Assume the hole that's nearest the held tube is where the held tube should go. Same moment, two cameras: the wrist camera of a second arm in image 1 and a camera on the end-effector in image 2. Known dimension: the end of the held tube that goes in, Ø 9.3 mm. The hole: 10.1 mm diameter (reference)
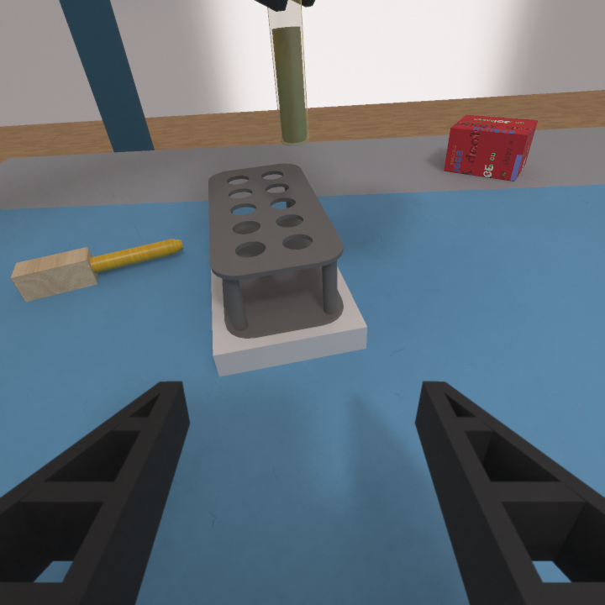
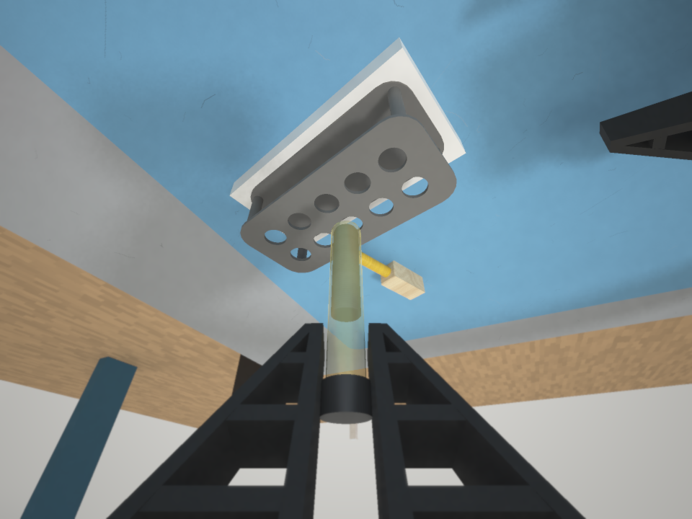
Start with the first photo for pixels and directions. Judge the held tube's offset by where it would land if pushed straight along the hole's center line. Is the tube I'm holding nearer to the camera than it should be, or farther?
It's farther than it should be.

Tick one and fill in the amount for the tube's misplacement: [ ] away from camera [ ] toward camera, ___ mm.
Away from camera, 2.5 mm
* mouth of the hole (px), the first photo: (289, 220)
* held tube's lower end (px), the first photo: (294, 142)
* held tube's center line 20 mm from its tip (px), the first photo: (289, 71)
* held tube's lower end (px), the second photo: (345, 230)
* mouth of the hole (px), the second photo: (357, 183)
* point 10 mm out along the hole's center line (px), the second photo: (358, 201)
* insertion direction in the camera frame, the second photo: [0.00, -0.78, 0.62]
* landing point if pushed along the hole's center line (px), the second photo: (345, 178)
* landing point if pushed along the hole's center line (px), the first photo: (300, 216)
